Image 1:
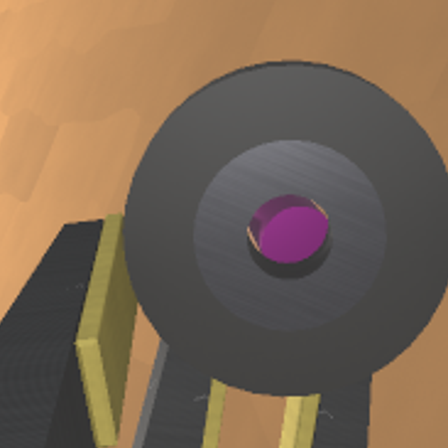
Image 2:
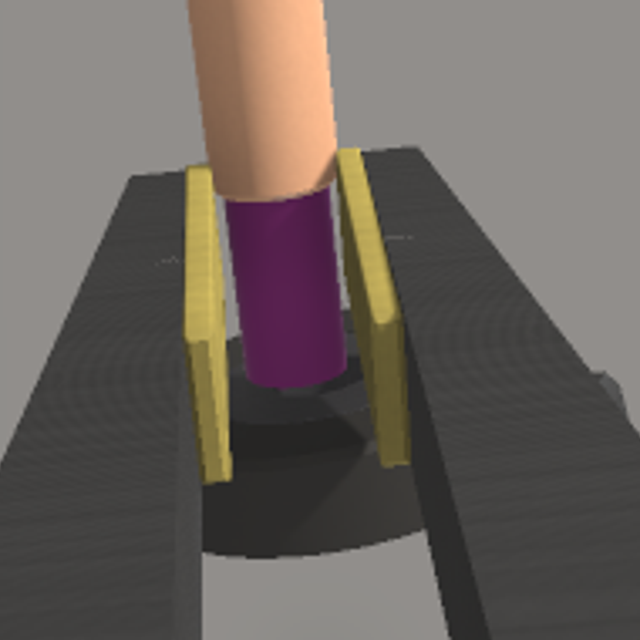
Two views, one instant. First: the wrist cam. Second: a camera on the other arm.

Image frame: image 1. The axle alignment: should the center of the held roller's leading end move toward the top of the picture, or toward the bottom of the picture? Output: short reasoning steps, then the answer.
Leading end at (287,222), axle at (299,243)
Gap along the axis ≈ 2.1 mm
Pushed straight on, it lands at (285,220)
Its miss has a component of 23.9 px toward the top of the picture
Scale that way ≈ 7.59 px/mm
Offset = 23.9 / 7.59 = 3.1 mm
So: down
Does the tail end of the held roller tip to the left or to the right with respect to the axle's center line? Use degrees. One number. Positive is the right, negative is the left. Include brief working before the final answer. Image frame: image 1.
Leading end at (287,222)
10 mm back along its center line: (289,238)
If it were straight, that would be at (297,237)
The difference has a component of 7.9 px to the left
At about 8.18 px/mm, that's 7.9 / 8.18 = 1.0 mm
Its tail end leans asin(1.0 / 10) = 6° that way, so its leading end points to the right
So: -6
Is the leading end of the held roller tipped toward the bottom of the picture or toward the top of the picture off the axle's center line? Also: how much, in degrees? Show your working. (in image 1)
Leading end at (287,222)
10 mm back along its center line: (289,238)
If it were straight, that would be at (297,237)
The difference has a component of 0.9 px toward the bottom of the picture
At about 8.17 px/mm, that's 0.9 / 8.17 = 0.1 mm
Its tail end leans asin(0.1 / 10) = 1° that way, so its leading end points toward the top of the picture
So: 1 degree up
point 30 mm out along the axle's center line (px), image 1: (335,297)
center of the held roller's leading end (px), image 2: (320,375)
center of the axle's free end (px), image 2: (296,368)
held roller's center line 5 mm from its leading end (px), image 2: (330,421)
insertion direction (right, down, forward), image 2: [-0.13, -0.92, -0.37]
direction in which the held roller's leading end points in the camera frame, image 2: [-0.22, -0.91, -0.34]
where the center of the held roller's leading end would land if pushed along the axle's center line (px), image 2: (318,355)
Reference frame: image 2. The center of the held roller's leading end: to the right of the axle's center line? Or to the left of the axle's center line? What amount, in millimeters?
2.3 mm right
